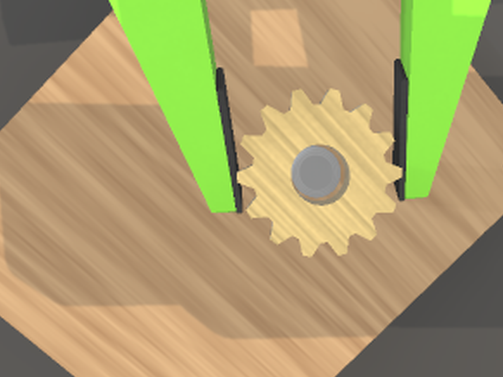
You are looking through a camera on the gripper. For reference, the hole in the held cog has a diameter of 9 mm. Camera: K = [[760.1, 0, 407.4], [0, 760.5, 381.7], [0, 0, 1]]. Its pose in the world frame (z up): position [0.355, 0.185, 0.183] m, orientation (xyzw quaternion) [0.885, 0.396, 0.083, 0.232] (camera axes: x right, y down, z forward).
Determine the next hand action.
It's lined up and straight, so guide it straight on.
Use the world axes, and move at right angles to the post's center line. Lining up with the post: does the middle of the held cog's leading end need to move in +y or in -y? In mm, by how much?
-y, 0.1 mm
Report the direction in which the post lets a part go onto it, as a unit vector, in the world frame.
[0.00, -0.27, -0.96]
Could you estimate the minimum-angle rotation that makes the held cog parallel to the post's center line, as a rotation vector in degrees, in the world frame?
[0, 0, 0]
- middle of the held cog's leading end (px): (317, 172)
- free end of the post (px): (316, 172)
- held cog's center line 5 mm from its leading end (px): (319, 174)
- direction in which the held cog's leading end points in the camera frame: [-0.16, -0.30, 0.94]
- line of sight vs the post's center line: 4 degrees
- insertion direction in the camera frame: [-0.16, -0.30, 0.94]
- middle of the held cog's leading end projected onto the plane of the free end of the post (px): (316, 171)
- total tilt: 0 degrees
